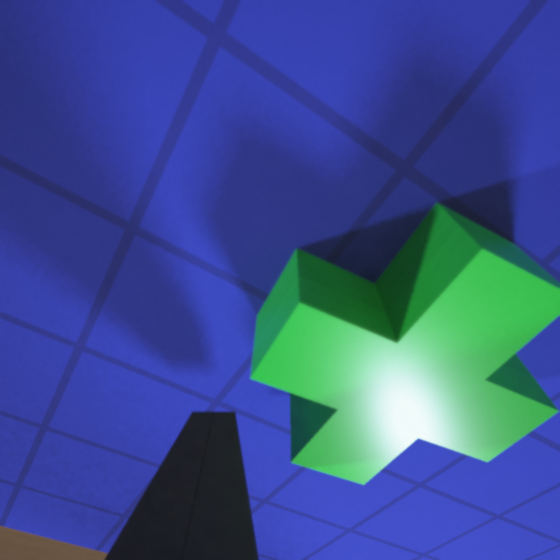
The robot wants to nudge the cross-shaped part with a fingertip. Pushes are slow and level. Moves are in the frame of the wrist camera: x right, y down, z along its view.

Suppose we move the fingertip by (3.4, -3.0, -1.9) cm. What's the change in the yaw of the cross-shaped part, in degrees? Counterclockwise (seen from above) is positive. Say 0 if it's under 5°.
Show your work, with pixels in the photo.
The push goes from (217, 425) to (337, 339).
In the photo, it goes mostly right.
The center of mass is at (396, 359). Projected to the push's height, it's at (397, 363).
The push's line passes above the center of mass.
Pushing right, above the center of mass, turns it clockwise.
Answer: -22
